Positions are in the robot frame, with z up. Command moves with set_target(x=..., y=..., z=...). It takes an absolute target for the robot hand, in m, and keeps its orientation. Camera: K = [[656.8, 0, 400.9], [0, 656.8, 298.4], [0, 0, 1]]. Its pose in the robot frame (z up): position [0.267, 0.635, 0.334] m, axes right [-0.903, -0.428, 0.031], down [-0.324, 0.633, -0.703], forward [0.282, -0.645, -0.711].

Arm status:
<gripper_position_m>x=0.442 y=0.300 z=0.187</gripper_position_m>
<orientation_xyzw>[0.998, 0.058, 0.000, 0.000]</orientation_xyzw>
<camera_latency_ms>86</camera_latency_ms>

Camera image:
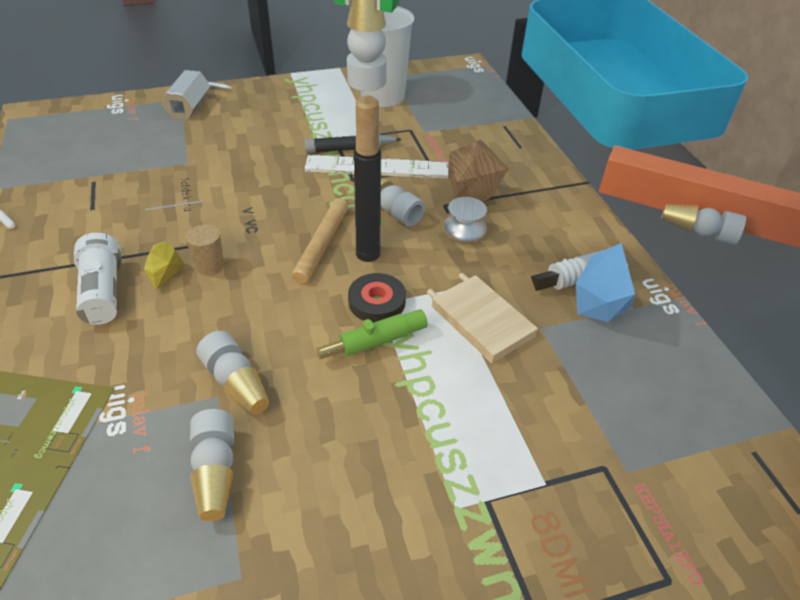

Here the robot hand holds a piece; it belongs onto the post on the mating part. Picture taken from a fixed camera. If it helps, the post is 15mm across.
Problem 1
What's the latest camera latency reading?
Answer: 86 ms

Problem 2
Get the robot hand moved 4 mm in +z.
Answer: set_target(x=0.442, y=0.300, z=0.191)
